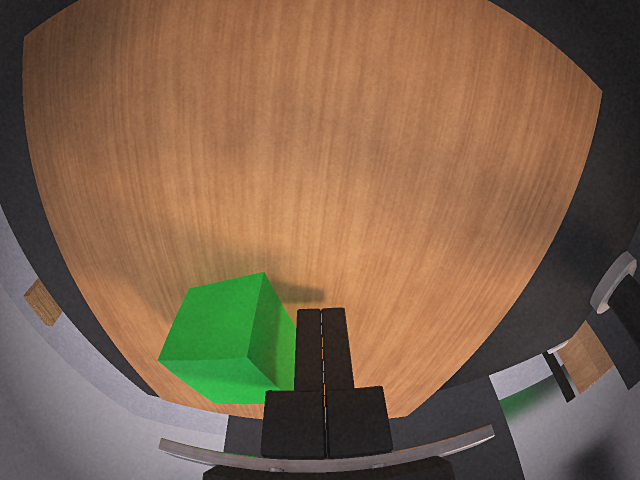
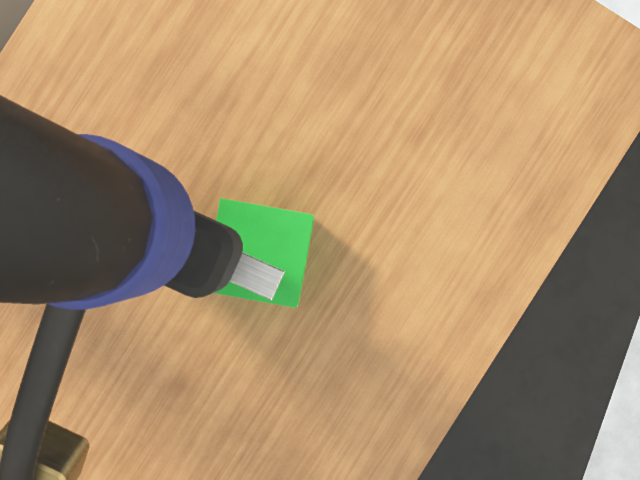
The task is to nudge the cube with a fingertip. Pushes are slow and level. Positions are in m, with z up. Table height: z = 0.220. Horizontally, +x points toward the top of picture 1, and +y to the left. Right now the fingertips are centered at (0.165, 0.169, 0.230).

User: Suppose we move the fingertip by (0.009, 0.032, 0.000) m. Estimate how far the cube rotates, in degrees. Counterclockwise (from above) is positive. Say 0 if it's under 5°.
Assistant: 28
